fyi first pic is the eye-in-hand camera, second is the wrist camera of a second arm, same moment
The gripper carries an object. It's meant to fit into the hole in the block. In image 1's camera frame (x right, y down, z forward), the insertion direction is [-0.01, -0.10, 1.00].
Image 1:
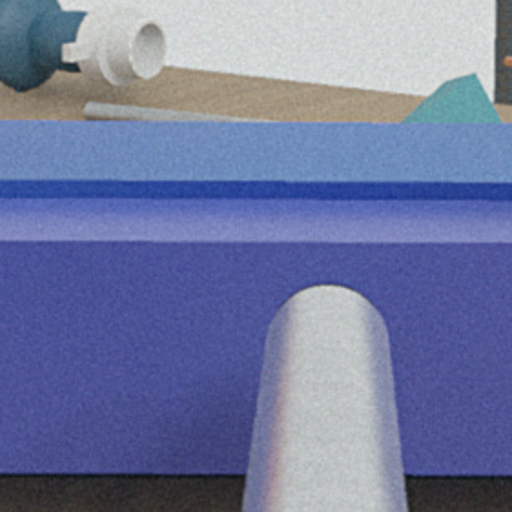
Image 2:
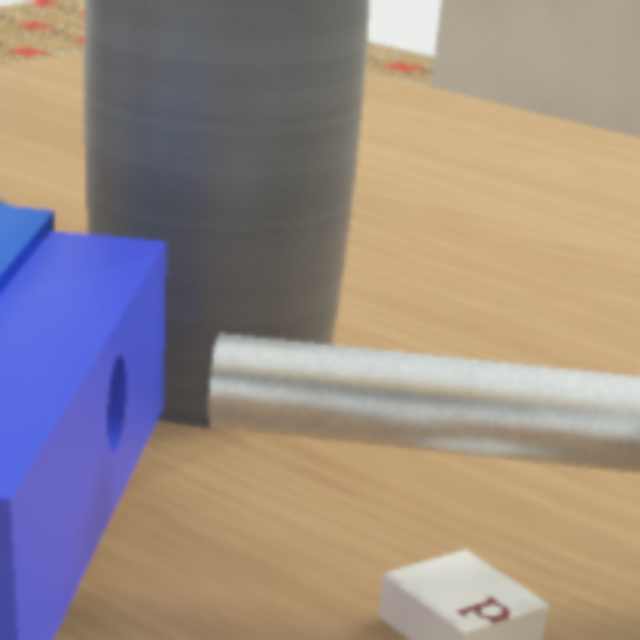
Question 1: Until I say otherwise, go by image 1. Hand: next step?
Move the object 5 mm away from the camera. Then push it straight in.
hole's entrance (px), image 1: (327, 341)
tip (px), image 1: (327, 345)
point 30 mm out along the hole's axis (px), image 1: (325, 447)
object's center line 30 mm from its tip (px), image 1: (325, 466)
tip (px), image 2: (216, 381)
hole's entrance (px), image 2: (116, 404)
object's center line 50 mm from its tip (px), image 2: (543, 415)
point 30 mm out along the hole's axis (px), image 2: (305, 425)
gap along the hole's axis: 16 mm
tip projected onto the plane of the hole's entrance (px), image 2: (117, 370)
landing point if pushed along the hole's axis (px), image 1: (328, 299)
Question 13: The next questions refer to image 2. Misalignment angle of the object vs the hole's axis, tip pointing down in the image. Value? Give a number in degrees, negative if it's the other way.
0
